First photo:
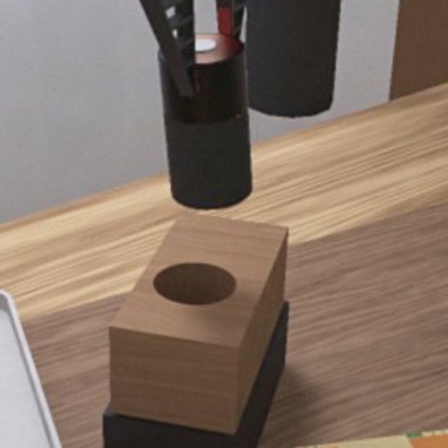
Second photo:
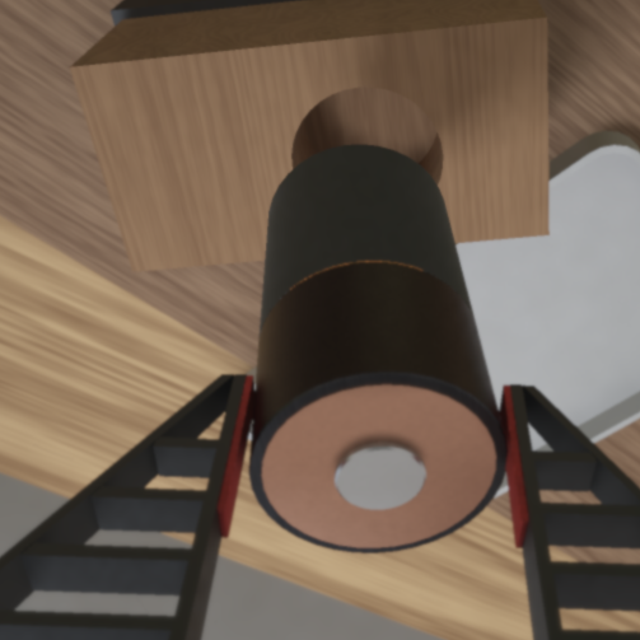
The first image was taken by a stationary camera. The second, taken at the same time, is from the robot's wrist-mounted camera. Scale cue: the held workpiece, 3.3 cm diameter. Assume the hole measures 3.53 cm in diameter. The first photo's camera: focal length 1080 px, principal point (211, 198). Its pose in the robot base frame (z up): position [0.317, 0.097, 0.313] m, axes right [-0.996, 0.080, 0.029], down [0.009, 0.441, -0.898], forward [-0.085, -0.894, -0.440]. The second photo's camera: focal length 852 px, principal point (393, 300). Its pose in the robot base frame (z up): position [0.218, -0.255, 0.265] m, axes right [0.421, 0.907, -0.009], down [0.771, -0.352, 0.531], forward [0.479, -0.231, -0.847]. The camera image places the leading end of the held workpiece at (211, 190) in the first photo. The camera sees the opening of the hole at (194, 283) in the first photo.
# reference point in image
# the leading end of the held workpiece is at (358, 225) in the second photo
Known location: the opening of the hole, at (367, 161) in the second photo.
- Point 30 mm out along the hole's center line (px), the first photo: (196, 219)
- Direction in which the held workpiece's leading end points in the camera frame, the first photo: [0.07, 0.87, 0.49]
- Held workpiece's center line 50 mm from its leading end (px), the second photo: (374, 412)
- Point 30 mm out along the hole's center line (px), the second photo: (362, 219)
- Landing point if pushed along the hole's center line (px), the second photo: (366, 136)
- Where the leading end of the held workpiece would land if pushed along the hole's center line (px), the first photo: (208, 285)
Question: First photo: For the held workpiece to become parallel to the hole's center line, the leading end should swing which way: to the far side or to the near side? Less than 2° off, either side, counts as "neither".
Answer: Near side
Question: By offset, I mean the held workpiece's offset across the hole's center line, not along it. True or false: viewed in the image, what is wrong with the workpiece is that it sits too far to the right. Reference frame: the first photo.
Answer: True
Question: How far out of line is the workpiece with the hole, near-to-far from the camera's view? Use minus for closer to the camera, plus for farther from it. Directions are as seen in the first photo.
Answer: -2.0 mm
